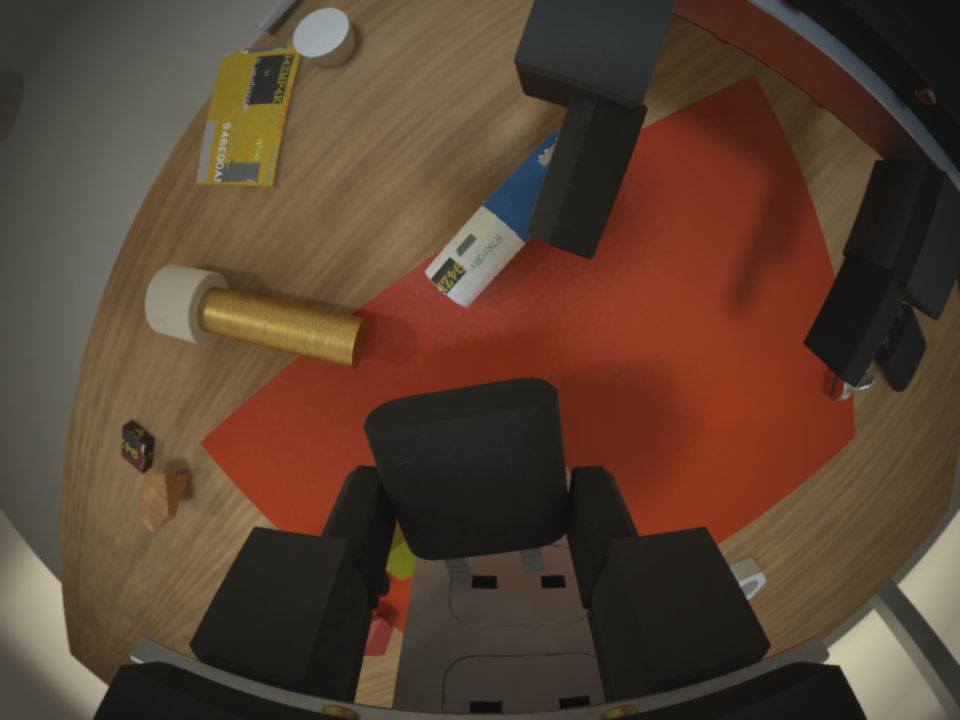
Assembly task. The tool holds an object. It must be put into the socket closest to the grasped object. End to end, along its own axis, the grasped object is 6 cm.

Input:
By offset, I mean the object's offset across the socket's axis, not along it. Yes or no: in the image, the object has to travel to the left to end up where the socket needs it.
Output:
No
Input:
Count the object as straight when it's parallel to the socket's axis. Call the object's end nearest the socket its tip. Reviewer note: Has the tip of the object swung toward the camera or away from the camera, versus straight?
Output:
The tip has swung 2.5° away from the camera.
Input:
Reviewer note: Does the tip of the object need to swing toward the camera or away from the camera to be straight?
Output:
The tip needs to swing 2.5° toward the camera.
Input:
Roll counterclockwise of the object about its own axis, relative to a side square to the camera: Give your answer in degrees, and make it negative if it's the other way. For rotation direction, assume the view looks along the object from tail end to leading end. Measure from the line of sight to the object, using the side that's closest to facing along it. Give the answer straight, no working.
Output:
-8.3
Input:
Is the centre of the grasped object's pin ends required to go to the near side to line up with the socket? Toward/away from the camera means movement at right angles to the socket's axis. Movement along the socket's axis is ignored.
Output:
no
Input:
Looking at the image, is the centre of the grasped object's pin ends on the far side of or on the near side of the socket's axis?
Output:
near side
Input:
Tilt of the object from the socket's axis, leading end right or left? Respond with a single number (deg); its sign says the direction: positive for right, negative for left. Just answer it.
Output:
12.8
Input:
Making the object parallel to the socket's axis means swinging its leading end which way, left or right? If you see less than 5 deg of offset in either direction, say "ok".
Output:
left
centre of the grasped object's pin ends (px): [497, 573]
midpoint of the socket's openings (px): [519, 582]
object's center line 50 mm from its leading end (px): [465, 439]
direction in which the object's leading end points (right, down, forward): [0.18, 0.93, 0.32]
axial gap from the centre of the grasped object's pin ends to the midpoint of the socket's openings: 5 mm
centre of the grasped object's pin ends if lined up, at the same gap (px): [520, 573]
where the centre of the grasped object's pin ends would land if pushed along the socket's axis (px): [496, 582]
